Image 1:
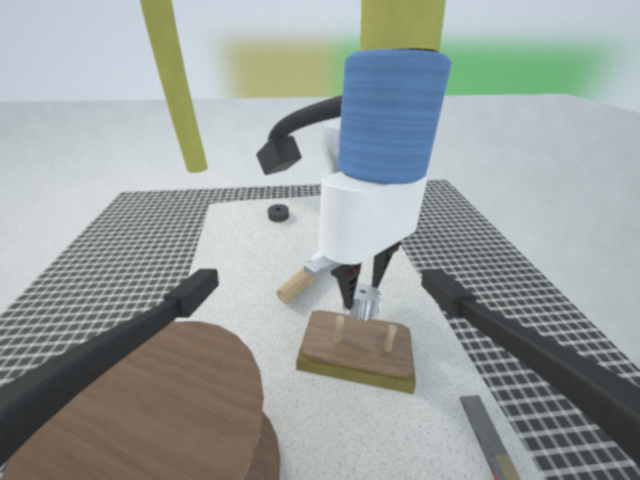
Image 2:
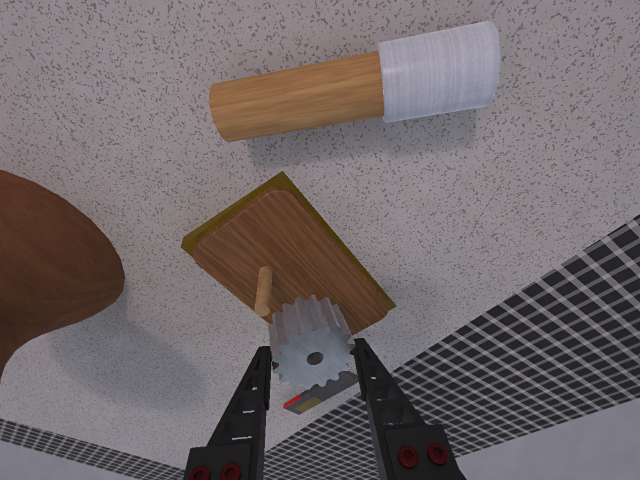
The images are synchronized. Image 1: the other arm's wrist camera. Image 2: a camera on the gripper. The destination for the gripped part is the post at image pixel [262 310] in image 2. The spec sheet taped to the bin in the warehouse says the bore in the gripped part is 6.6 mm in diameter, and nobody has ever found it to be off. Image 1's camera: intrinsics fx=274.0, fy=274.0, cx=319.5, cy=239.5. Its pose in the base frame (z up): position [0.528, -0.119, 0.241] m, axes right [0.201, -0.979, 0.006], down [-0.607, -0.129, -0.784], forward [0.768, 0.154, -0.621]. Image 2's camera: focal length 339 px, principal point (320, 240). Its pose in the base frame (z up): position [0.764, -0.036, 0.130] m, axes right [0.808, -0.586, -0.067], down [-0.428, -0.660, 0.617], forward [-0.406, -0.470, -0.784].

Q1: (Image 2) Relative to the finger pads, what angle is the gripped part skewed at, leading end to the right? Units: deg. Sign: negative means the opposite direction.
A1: -8
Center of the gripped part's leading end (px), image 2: (306, 326)
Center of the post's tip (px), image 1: (340, 317)
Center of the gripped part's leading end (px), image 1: (360, 309)
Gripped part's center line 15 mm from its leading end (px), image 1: (362, 294)

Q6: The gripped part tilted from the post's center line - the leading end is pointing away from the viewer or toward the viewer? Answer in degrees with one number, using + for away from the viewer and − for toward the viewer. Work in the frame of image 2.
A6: 6
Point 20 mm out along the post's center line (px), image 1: (342, 300)

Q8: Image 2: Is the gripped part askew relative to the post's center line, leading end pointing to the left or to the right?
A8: Left
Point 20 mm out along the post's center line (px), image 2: (258, 349)
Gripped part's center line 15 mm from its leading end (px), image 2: (313, 352)

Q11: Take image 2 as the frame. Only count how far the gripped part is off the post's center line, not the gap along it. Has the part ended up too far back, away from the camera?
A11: Yes

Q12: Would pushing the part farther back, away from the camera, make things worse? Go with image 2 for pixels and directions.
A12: Yes
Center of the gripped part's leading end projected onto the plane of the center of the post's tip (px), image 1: (359, 312)
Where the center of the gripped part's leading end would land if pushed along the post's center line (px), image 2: (306, 320)
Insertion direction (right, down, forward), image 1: [-0.04, 0.88, 0.48]

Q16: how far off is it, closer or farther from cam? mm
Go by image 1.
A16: farther, 10.4 mm

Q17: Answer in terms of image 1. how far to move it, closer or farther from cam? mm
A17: closer, 10.4 mm
